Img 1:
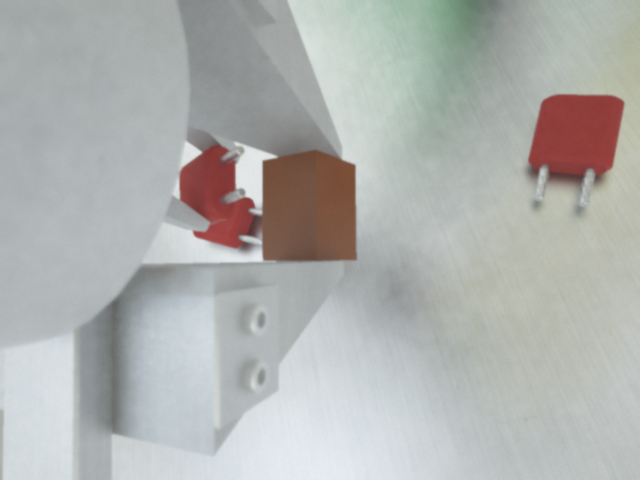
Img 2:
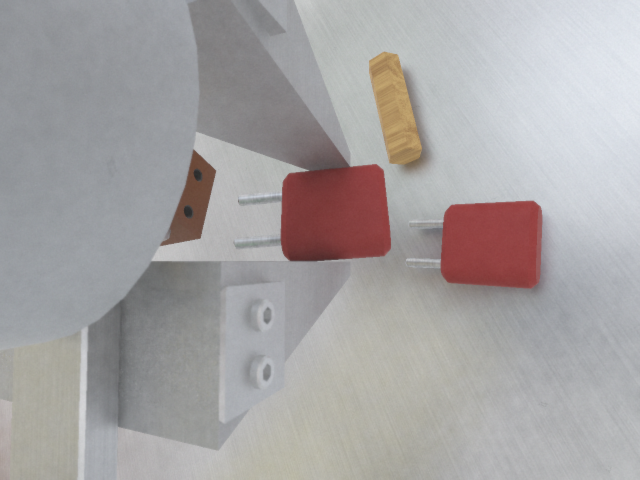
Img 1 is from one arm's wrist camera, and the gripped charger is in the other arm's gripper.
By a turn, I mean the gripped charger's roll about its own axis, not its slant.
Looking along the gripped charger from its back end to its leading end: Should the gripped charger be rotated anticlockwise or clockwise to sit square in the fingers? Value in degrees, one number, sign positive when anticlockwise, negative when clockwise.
25
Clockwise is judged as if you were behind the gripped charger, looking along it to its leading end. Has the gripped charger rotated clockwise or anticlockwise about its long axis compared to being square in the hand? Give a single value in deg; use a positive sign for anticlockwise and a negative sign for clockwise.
-25
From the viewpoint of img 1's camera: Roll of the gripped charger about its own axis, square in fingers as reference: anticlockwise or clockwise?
anticlockwise
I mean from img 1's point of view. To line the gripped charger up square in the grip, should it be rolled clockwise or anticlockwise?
clockwise
